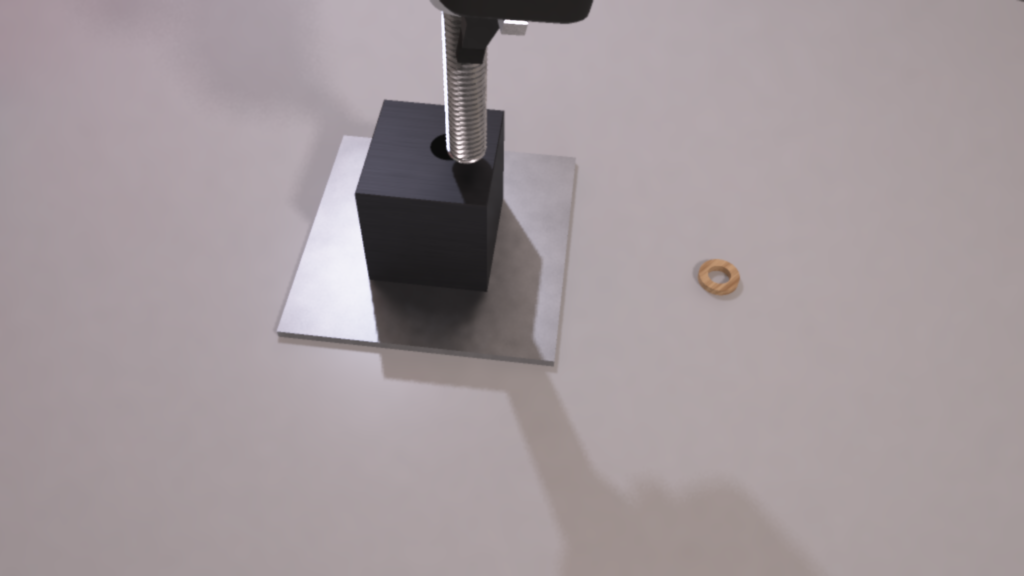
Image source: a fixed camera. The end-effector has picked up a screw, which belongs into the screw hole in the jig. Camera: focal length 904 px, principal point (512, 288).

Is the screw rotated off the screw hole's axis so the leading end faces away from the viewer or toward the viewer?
away
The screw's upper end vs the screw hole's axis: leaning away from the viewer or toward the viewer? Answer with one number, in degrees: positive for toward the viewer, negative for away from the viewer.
+3.9
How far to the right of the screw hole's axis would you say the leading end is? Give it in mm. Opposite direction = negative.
+8.5
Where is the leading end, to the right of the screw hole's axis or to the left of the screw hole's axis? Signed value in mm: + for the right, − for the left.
+8.5
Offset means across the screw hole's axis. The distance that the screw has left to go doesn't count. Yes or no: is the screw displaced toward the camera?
Yes
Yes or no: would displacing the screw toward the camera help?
No
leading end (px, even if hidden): (466, 149)
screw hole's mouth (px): (450, 146)
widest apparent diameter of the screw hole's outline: 40 px
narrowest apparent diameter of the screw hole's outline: 27 px
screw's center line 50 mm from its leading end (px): (465, 74)
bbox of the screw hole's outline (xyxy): [430, 133, 469, 160]
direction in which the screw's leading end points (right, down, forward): [-0.03, 0.56, 0.83]
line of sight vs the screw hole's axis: 47.1 degrees
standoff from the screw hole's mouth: 7.0 mm
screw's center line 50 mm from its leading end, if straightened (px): (464, 69)
